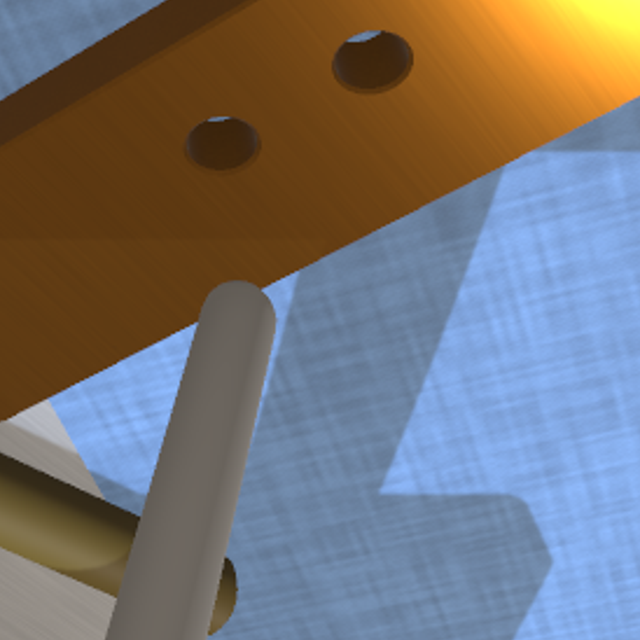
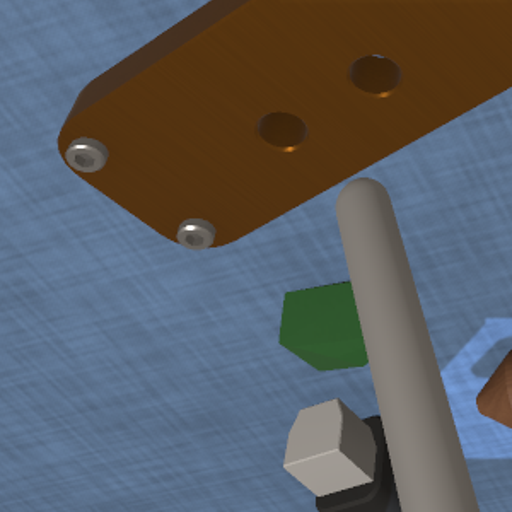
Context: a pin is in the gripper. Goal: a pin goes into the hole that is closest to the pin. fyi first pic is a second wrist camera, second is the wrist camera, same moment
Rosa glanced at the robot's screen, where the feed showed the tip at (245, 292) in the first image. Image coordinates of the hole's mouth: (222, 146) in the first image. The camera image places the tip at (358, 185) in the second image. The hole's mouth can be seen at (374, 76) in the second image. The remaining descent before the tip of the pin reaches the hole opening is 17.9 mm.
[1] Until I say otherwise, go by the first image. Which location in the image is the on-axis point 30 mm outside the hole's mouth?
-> (261, 417)

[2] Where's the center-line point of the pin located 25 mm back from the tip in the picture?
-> (174, 566)

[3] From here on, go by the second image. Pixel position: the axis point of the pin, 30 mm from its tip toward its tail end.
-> (423, 444)

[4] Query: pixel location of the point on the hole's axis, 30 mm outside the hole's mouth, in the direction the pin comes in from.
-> (346, 278)

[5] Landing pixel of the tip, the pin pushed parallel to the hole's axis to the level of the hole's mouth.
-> (373, 76)

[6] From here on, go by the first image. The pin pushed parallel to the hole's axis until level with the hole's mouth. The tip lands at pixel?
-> (224, 146)

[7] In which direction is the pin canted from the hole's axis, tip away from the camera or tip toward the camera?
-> away

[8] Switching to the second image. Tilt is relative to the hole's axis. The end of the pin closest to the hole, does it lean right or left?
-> It leans left.

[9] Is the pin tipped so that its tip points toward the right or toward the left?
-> Its tip points toward the left.
